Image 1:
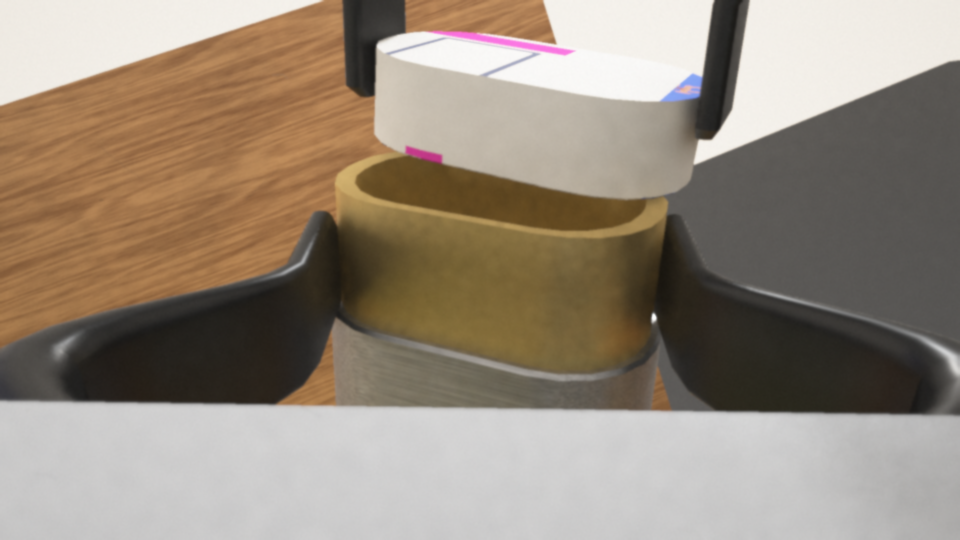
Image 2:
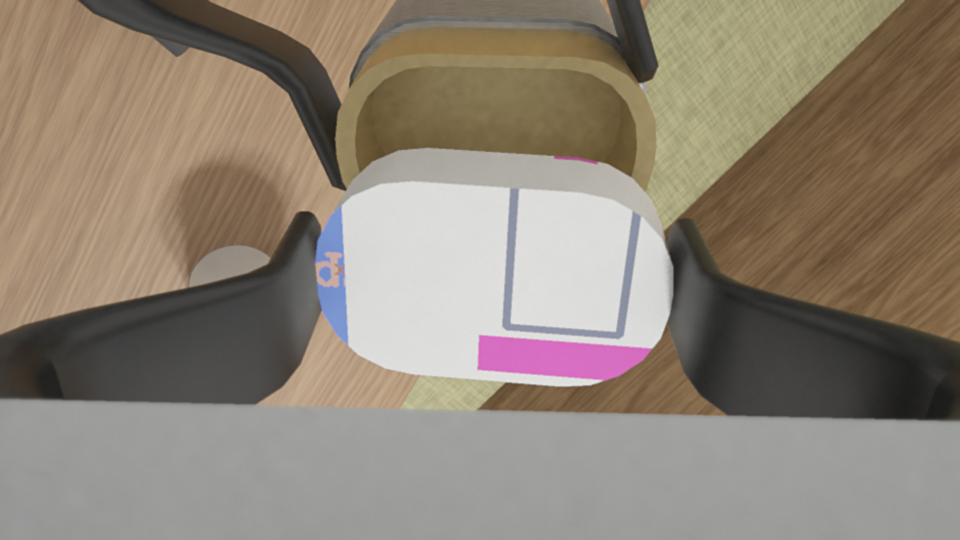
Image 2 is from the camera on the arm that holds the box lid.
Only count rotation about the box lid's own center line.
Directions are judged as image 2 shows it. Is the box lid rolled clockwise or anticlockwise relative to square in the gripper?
clockwise
